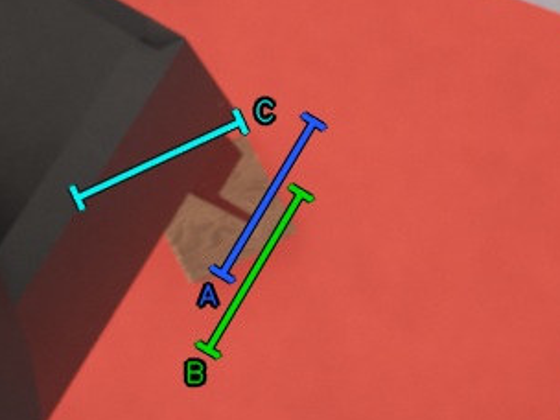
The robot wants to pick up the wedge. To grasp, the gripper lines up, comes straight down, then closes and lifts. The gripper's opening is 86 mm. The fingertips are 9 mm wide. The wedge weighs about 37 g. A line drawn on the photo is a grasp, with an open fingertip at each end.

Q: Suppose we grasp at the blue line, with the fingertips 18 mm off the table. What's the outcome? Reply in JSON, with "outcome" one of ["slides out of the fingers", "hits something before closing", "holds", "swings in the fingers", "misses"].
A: {"outcome": "hits something before closing"}
